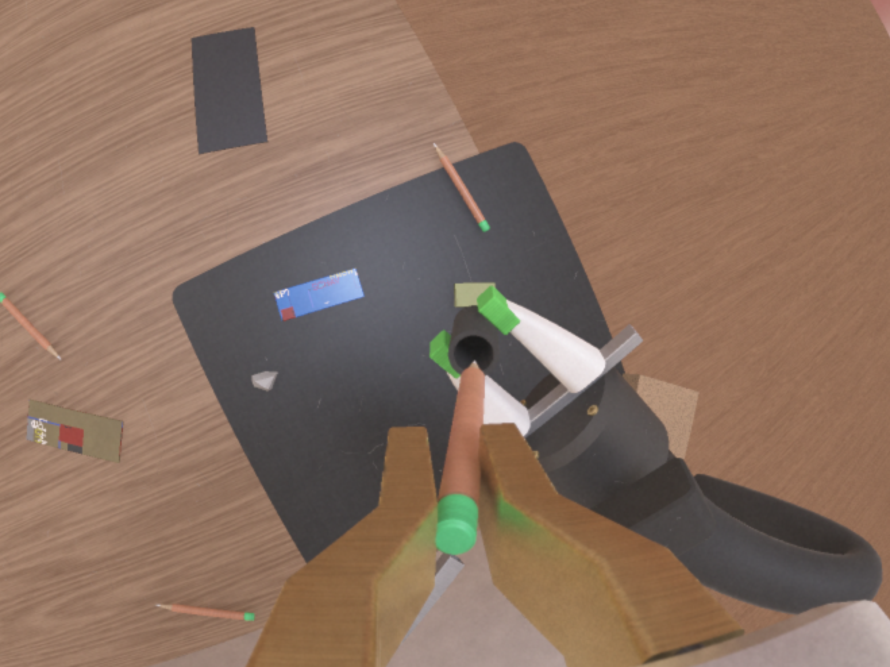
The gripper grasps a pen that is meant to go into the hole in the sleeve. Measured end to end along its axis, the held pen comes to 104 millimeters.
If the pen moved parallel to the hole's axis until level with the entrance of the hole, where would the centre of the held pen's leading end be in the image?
(474, 352)

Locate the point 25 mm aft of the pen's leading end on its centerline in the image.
(472, 386)

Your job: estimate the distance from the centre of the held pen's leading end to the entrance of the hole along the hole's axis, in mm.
10.1

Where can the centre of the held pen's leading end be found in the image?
(474, 362)

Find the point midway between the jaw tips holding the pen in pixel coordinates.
(451, 469)

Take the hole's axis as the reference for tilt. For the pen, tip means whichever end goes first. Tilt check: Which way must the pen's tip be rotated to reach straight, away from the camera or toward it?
The tip must be rotated 3.5° toward the camera.

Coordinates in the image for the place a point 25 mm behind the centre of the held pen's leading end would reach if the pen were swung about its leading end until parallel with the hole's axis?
(473, 390)

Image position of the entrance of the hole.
(473, 354)

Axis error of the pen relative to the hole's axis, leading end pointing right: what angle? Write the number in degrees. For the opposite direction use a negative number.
0.9
